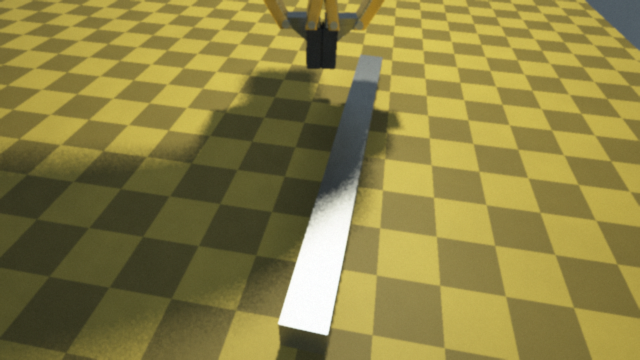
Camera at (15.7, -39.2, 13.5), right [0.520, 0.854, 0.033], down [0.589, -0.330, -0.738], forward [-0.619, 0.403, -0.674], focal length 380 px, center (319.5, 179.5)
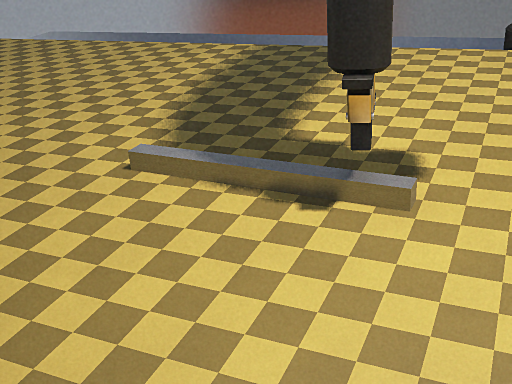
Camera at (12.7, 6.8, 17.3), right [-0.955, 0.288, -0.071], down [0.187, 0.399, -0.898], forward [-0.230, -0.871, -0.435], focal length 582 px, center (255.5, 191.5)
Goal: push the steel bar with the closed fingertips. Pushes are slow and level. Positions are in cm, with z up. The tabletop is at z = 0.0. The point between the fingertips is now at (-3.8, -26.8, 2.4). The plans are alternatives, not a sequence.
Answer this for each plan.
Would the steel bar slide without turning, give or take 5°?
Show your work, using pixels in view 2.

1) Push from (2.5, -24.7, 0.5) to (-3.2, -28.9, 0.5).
Center of mass: (259, 173)
Path: (284, 201) to (340, 162)
Looking along the push, its line passes 3.7 cm right of the center of mass.
Pushing on the right turns it counterclockwise.
Answer: No.

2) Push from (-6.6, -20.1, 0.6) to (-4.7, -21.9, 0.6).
Center of mass: (259, 173)
Path: (453, 202) to (408, 196)
The line of the push goes through the center of mass.
That leaves almost no lever to turn it.
Answer: Yes.
